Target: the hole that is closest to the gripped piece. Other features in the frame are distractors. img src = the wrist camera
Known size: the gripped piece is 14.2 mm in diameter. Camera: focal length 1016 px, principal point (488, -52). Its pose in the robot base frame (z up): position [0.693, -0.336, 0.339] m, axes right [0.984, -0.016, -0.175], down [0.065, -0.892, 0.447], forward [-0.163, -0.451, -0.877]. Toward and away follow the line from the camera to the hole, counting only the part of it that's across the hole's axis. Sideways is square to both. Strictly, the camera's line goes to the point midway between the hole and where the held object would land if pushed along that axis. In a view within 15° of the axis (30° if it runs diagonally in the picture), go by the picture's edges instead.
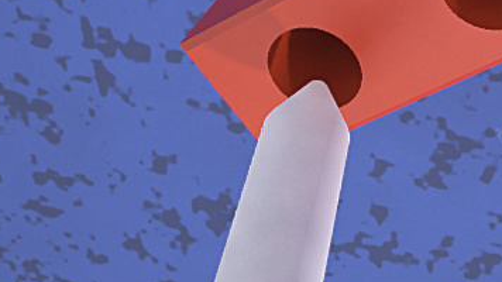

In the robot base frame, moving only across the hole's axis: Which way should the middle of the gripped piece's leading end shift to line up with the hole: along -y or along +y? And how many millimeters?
+y, 3 mm
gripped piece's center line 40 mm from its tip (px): (275, 259)

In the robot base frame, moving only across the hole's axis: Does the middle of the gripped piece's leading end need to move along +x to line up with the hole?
no
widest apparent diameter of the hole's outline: 99 px
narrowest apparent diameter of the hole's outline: 77 px
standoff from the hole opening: 2 mm
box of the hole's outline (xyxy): [267, 27, 362, 110]
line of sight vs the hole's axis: 39°

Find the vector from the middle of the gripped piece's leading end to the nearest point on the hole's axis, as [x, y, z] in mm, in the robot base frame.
[-0.8, 2.9, 0.0]

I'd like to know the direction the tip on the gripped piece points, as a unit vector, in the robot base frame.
[-0.17, 0.03, -0.98]
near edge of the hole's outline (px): (334, 35)
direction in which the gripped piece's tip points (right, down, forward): [0.00, -0.48, 0.88]
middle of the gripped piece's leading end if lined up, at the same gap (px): (311, 74)
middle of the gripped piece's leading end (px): (317, 88)
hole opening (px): (314, 69)

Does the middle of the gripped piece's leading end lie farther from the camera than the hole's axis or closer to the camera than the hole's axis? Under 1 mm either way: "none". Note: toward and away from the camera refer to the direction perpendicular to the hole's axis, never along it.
farther

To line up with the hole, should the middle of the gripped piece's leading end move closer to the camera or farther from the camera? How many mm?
closer, 2 mm

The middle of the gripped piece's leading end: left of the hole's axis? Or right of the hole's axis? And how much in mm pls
right, 2 mm

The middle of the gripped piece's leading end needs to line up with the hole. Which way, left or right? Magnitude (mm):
left, 2 mm

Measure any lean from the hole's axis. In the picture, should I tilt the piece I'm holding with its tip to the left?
No

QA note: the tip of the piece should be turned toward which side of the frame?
Right
